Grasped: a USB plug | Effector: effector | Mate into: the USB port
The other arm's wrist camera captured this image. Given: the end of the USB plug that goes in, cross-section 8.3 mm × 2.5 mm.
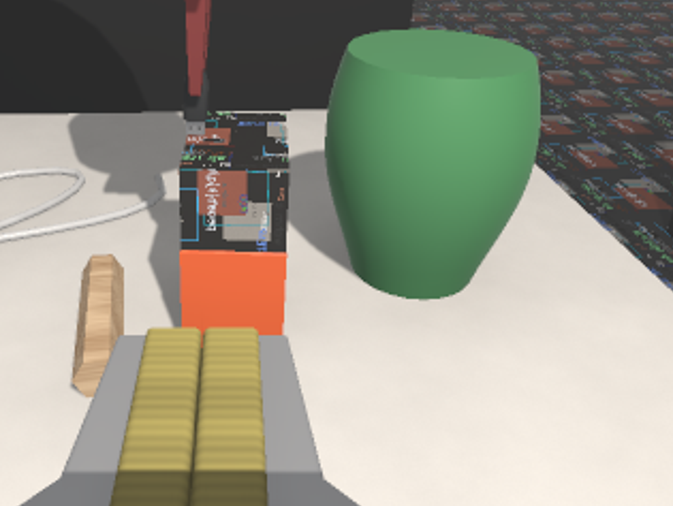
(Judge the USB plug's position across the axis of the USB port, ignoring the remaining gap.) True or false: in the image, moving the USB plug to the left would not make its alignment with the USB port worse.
False
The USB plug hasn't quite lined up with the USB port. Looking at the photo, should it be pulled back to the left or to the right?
It should be pulled back to the right.
